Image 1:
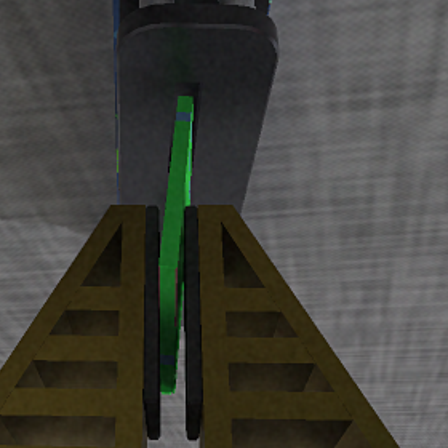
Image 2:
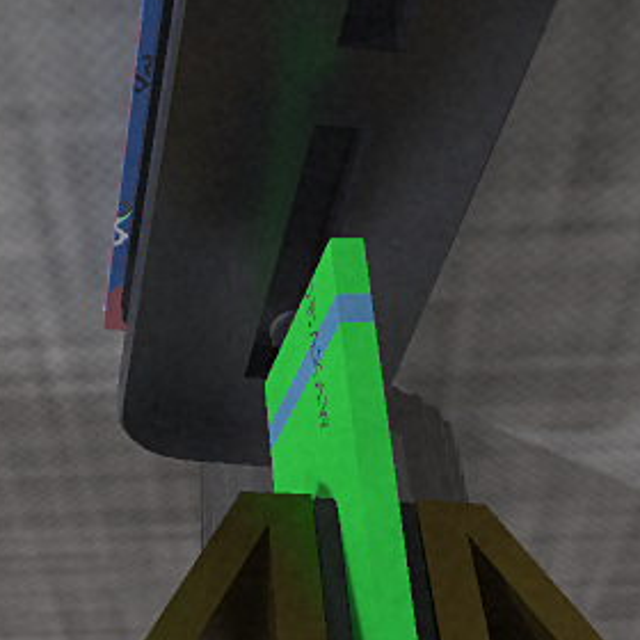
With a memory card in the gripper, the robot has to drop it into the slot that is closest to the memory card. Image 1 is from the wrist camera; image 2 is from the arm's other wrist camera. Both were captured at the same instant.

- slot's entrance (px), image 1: (184, 131)
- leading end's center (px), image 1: (184, 158)
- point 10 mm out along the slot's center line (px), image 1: (185, 188)
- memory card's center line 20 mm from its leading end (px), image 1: (174, 258)
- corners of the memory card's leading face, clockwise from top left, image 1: (178, 95), (193, 95), (189, 215), (176, 214)
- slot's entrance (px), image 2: (302, 267)
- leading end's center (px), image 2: (307, 318)
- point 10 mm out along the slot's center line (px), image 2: (312, 369)
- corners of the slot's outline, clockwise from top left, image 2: (314, 124), (374, 129), (292, 381), (244, 377)
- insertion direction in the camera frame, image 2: [0.03, -0.77, 0.64]
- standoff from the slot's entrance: 5.0 mm
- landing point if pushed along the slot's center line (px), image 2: (302, 269)
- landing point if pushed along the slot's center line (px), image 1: (183, 130)

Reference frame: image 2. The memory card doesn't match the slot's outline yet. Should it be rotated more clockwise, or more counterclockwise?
It should be rotated more clockwise.

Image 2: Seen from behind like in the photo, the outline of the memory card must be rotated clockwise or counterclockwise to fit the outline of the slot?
clockwise

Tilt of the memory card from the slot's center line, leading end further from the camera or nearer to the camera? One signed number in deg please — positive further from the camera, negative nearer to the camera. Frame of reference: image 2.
-19

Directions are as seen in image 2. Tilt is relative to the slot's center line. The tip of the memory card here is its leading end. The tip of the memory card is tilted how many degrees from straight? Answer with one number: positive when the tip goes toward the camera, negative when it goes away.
+19°
